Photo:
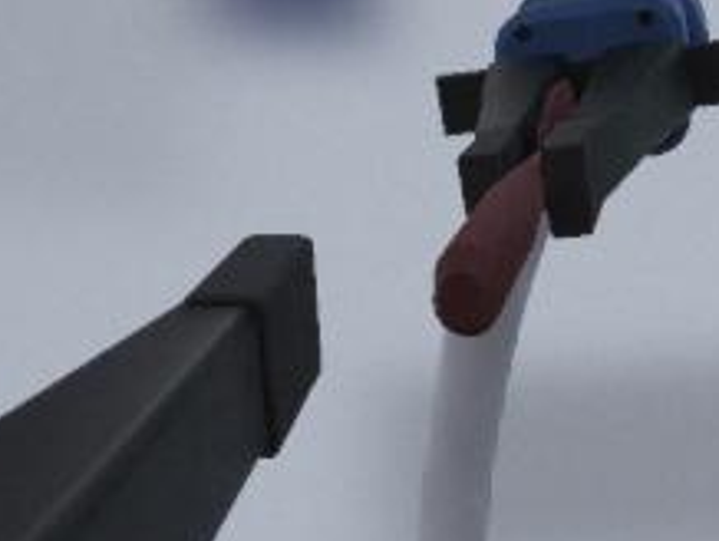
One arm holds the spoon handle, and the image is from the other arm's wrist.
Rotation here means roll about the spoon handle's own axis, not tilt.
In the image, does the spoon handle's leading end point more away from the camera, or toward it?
toward
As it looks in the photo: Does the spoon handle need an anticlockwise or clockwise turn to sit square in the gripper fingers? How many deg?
anticlockwise, 13°
